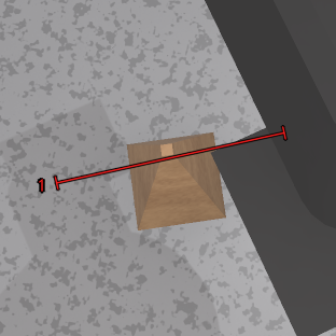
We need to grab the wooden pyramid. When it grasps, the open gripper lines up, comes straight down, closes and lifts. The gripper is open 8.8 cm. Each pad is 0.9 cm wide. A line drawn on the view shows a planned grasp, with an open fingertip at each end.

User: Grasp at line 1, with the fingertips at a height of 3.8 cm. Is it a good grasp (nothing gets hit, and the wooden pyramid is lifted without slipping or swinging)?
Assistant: Yes
